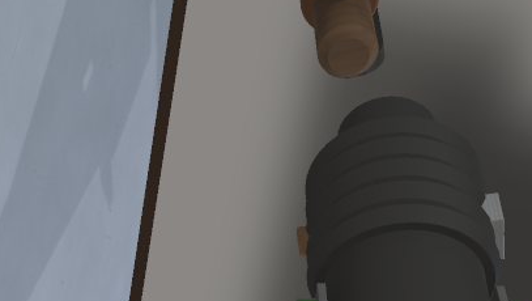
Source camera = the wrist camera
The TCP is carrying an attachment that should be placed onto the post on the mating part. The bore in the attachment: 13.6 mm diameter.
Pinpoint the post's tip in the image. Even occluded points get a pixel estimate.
(348, 56)
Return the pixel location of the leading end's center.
(386, 136)
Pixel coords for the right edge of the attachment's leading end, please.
(437, 127)
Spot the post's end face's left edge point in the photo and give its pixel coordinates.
(328, 61)
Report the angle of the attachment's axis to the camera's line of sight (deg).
38 deg
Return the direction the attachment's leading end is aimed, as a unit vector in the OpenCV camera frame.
[0.06, -0.74, 0.67]
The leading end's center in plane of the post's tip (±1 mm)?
no
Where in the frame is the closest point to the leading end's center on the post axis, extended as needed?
(362, 145)
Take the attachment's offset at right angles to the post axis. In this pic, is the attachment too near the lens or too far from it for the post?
Too near
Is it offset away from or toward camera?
Toward
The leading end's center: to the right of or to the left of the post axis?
right
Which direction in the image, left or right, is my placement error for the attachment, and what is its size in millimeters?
Right, 4.5 mm
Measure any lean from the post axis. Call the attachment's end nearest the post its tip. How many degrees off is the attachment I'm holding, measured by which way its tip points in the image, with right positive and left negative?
3°
